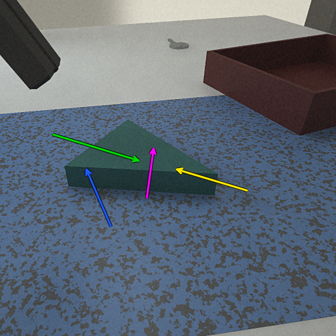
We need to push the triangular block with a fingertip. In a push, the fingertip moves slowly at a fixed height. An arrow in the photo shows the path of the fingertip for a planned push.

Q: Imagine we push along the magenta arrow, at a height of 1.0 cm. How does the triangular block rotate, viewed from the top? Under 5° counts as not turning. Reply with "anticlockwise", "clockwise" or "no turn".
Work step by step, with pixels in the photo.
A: The push goes from (146, 197) to (153, 148).
In the photo, it goes mostly up.
The center of mass is at (134, 159).
The push's line passes right of the center of mass.
Pushing up, right of the center of mass, turns it counterclockwise.
Answer: anticlockwise
